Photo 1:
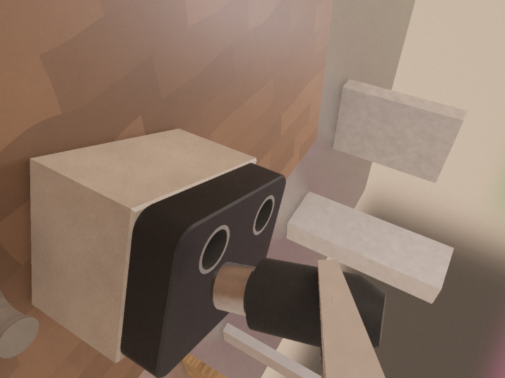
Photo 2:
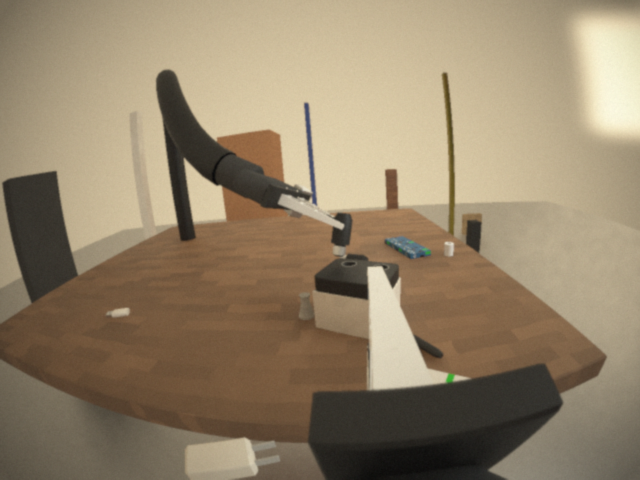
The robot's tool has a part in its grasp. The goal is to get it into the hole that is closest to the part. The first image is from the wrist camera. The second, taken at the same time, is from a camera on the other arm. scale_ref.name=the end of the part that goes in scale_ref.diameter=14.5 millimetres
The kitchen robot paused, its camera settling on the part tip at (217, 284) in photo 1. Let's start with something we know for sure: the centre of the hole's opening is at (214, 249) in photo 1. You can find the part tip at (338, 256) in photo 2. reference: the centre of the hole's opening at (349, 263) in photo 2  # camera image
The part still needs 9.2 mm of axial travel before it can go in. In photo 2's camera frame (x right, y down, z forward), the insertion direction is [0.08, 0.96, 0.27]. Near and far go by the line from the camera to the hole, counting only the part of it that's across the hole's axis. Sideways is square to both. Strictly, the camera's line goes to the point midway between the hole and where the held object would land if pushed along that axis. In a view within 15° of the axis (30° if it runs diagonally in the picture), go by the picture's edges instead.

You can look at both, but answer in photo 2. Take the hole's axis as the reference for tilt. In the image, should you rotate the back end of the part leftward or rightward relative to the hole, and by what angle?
Leftward, 11°

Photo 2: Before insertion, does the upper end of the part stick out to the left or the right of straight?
right

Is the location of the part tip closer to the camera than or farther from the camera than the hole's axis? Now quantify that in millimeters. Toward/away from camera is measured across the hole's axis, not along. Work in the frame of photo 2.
farther, 2.0 mm

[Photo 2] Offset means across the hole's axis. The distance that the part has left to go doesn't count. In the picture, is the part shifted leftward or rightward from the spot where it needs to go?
It's shifted leftward.

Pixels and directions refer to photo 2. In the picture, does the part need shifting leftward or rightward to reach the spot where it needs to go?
It needs shifting rightward.

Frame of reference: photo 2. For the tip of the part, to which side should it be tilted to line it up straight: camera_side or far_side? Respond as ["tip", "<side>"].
["tip", "far_side"]

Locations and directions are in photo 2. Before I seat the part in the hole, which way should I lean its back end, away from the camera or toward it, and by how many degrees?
Toward the camera, by 11 degrees.
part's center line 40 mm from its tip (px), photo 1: (349, 312)
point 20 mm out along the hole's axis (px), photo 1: (266, 275)
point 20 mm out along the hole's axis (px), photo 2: (348, 246)
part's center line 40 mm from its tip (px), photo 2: (343, 220)
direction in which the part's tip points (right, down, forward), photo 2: [-0.12, 0.99, 0.11]
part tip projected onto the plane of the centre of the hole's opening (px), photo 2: (339, 263)
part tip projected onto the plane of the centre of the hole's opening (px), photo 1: (193, 271)
